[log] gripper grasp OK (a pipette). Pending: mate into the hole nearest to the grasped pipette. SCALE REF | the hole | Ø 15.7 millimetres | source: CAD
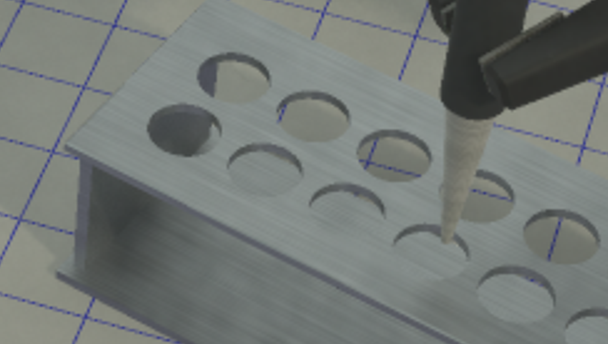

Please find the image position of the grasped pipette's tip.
[445, 240]
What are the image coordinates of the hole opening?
[430, 251]
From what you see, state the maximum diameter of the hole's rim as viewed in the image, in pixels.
78
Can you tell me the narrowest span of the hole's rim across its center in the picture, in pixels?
55
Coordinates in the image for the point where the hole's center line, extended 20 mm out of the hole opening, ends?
[444, 181]
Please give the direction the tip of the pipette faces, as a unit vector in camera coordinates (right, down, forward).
[-0.06, 0.70, 0.71]
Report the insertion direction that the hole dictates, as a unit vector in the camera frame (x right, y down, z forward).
[-0.06, 0.70, 0.71]
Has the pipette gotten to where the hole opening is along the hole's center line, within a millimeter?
no
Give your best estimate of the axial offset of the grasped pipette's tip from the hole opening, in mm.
6.1
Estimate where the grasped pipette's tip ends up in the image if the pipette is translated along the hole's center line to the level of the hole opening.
[441, 261]
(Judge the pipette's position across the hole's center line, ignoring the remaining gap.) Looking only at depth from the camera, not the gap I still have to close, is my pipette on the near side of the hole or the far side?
It's on the near side.
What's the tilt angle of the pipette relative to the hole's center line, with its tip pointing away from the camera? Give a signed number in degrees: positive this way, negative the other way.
0
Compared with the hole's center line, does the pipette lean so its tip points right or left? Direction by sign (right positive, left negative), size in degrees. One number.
0
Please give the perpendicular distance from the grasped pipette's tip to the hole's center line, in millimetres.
3.3
